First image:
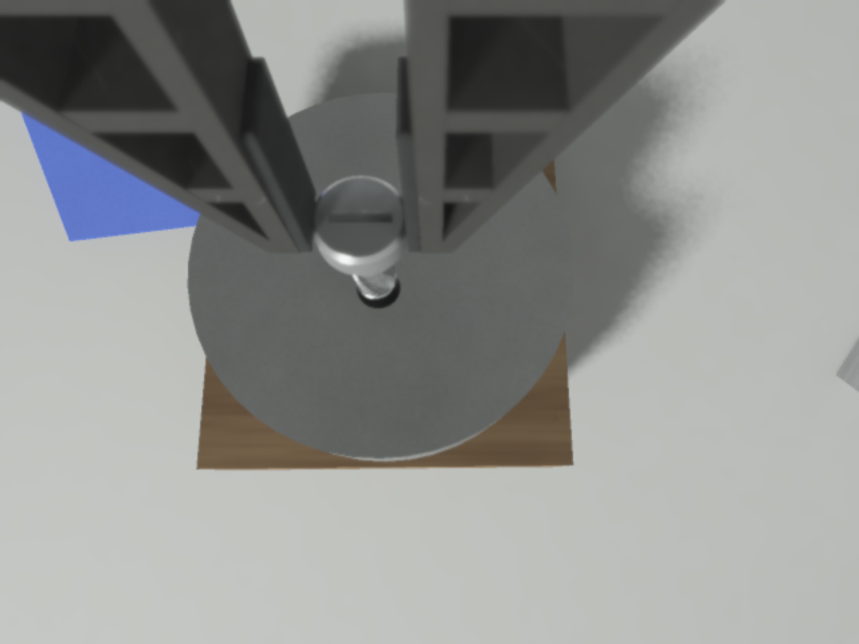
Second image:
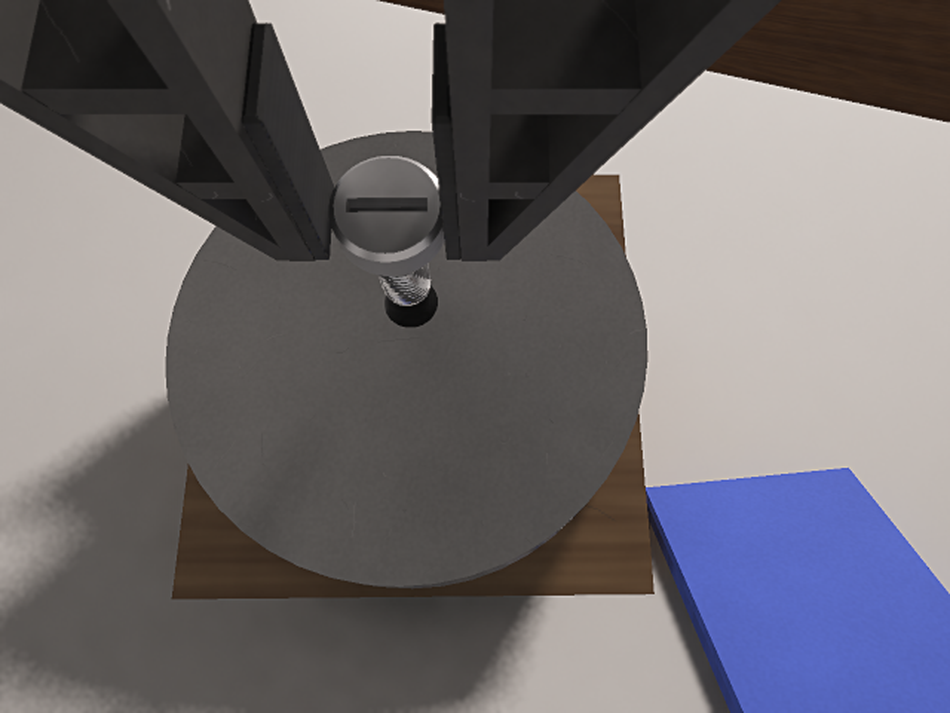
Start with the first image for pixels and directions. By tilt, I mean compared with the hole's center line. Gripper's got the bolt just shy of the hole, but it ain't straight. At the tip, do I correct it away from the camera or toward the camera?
Away
